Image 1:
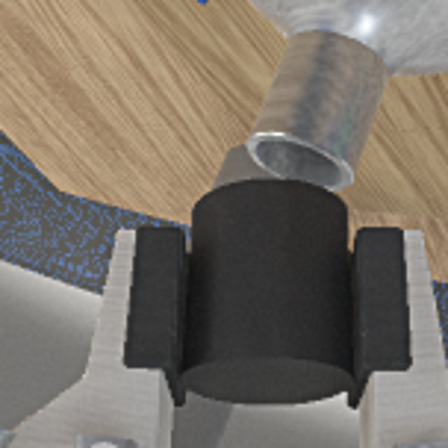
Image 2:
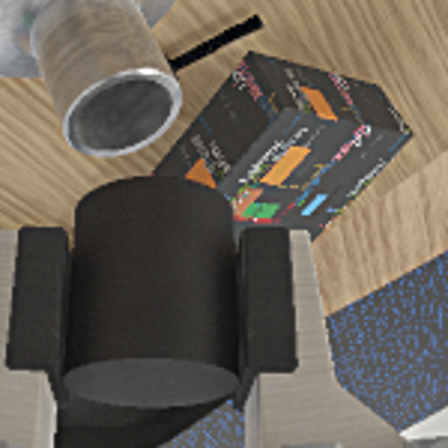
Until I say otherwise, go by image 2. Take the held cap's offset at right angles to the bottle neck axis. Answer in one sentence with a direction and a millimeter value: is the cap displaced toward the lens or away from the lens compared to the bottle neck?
It is displaced 7.2 mm away from the lens.
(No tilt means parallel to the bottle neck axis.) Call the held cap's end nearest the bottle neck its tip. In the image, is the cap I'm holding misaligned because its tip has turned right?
Yes
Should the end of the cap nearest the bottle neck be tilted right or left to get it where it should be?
left
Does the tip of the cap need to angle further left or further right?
Further left
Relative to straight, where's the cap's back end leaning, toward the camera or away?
It's leaning away from the camera.
